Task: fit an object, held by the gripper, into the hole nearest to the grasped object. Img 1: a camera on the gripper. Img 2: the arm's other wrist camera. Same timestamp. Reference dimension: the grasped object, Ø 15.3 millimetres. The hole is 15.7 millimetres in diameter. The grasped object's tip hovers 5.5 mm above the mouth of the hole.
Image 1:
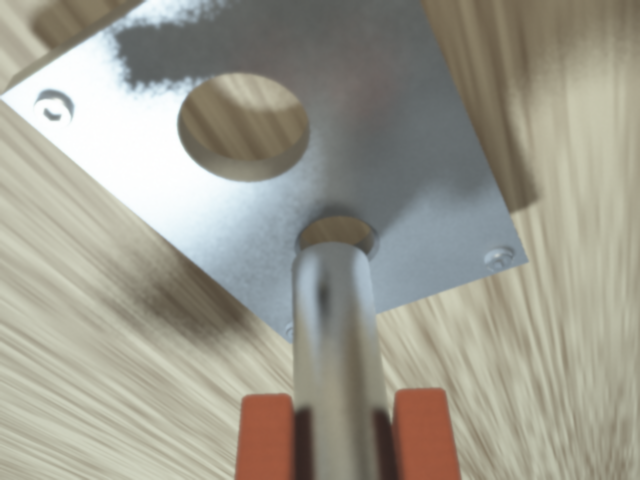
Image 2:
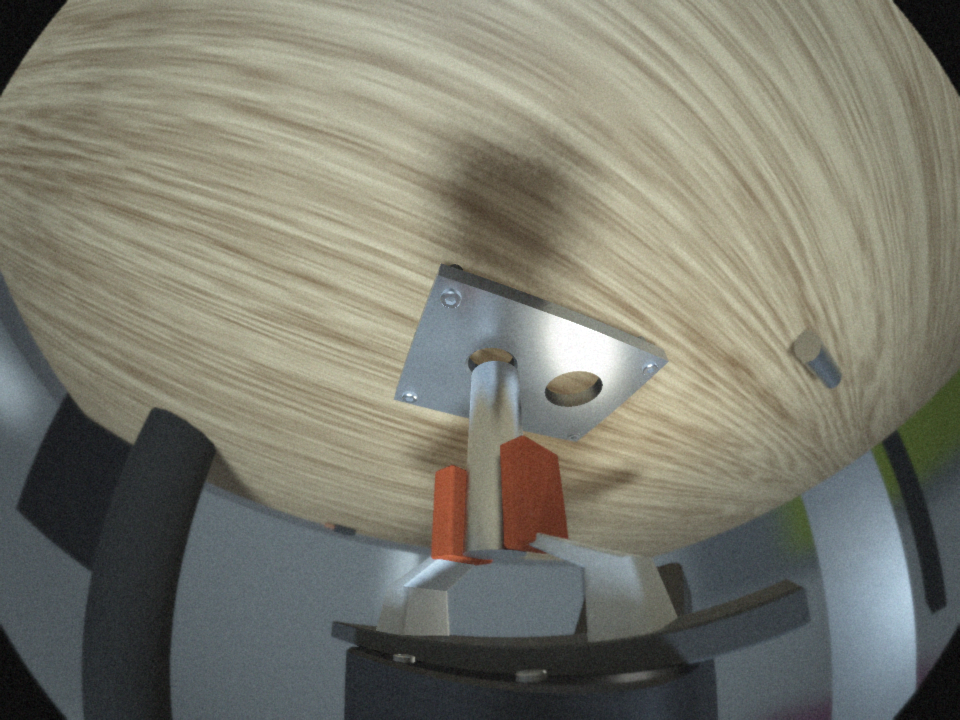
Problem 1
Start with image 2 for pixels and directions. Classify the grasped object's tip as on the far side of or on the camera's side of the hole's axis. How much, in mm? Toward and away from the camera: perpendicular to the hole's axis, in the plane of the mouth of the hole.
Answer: 1.2 mm to the camera's side
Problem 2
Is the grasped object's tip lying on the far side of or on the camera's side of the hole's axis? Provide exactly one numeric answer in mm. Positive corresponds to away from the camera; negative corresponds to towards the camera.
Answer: -1.2
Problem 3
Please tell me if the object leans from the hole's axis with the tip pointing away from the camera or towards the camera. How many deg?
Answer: 0°
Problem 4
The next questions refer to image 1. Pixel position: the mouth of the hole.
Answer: (337, 246)
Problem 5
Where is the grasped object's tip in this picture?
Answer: (329, 267)
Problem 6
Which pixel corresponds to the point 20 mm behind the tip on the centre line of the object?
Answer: (336, 357)
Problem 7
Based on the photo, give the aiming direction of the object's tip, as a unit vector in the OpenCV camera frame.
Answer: [-0.05, -0.74, 0.67]
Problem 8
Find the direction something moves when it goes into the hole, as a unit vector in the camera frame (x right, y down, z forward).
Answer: [-0.05, -0.74, 0.67]
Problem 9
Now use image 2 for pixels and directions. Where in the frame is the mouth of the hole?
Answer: (491, 366)
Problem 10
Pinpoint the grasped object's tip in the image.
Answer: (495, 377)
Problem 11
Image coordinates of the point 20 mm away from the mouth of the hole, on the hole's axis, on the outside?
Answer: (490, 417)
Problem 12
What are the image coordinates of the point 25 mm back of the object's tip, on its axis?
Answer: (495, 446)
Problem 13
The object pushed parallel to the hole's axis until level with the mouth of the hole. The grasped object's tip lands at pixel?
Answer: (495, 364)
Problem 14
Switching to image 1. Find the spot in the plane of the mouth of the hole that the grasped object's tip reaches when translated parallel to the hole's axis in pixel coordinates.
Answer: (328, 246)
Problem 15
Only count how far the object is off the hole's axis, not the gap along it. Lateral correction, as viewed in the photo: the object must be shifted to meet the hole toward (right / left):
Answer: Right
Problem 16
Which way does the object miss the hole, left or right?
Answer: left
